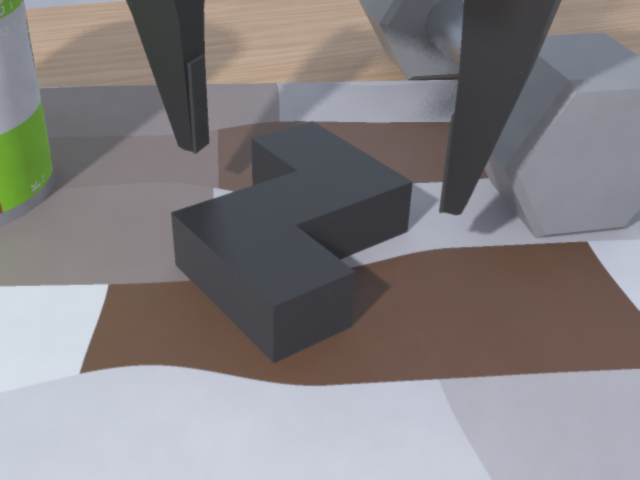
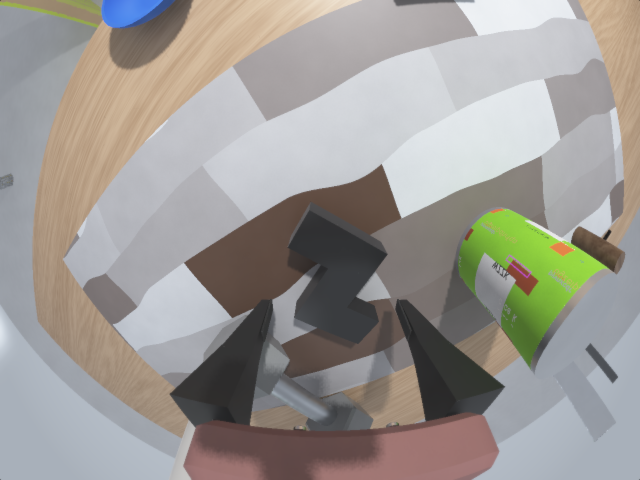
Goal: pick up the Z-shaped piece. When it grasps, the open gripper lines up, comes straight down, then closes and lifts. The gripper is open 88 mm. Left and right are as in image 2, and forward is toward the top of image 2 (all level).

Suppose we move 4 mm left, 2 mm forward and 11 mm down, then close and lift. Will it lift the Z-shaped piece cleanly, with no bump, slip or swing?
Yes
